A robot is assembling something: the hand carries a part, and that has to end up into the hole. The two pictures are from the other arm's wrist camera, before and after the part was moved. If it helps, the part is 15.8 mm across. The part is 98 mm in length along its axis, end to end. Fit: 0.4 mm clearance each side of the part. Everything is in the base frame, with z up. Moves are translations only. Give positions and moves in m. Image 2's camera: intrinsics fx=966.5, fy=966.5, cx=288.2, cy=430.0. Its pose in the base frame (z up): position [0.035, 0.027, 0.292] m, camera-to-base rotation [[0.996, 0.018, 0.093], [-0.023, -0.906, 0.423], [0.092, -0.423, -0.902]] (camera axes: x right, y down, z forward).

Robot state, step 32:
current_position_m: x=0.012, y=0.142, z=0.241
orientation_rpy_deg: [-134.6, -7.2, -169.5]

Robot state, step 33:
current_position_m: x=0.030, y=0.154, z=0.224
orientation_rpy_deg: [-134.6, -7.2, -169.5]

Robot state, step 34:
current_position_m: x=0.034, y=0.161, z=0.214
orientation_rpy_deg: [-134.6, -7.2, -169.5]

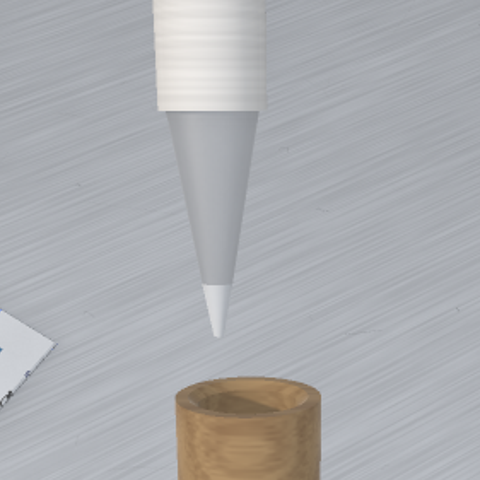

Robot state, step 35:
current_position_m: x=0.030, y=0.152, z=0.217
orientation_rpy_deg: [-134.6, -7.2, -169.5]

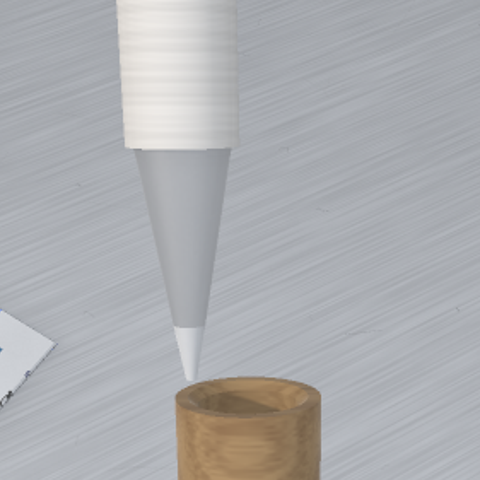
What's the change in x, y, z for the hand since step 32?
x=0.018, y=0.010, z=-0.024
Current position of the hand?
x=0.030, y=0.152, z=0.217
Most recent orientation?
[-134.6, -7.2, -169.5]
